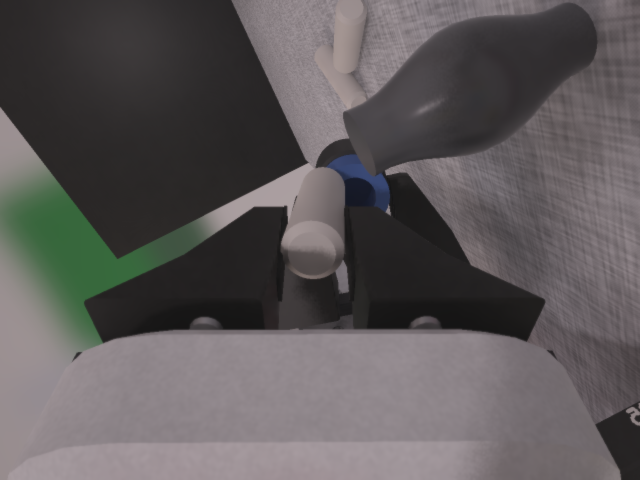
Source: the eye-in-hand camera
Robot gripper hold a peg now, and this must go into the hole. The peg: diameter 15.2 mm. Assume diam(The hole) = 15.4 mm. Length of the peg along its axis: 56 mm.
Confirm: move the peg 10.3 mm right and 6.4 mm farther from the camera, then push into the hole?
No. Swing the peg's back end 3.6° right, pivoting on its tip. Then make that move, and push it straight in.
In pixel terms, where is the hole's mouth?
(354, 198)
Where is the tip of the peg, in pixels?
(323, 187)
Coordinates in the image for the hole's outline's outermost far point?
(357, 218)
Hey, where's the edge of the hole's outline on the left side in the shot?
(333, 202)
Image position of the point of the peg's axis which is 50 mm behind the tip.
(313, 243)
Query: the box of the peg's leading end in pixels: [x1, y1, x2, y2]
[307, 171, 339, 202]
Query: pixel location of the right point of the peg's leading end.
(339, 184)
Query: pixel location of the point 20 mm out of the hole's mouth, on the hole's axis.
(360, 218)
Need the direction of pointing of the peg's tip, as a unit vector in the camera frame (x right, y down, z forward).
[0.06, -0.39, 0.92]
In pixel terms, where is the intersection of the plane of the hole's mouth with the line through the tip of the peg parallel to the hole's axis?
(323, 186)
